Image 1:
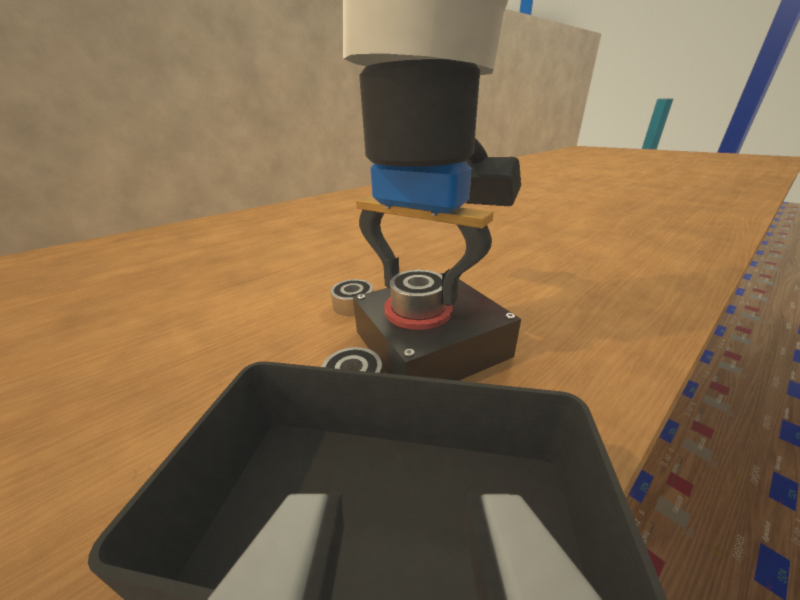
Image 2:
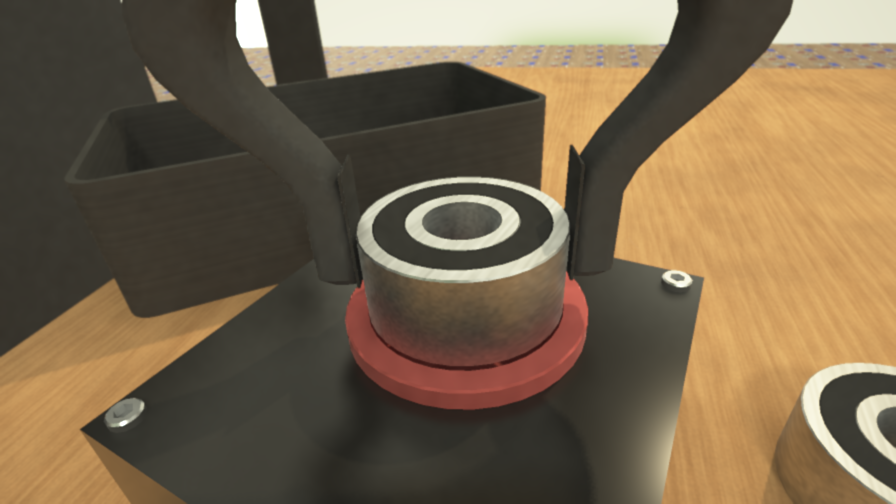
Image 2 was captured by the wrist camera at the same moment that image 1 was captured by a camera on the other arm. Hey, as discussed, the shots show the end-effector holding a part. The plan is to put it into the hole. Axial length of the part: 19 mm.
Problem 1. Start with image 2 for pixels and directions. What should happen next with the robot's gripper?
It's lined up and straight, so push it straight in.
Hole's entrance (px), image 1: (418, 304)
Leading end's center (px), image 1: (418, 303)
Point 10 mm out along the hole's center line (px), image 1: (418, 293)
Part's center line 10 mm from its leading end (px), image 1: (418, 292)
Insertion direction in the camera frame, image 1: [0.03, 0.86, 0.50]
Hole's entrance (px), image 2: (465, 299)
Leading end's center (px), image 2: (464, 296)
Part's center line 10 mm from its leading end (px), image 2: (463, 256)
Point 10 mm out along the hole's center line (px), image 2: (463, 260)
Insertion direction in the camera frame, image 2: [0.05, 0.85, 0.53]
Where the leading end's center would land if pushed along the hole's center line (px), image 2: (465, 299)
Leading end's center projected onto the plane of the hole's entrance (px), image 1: (418, 304)
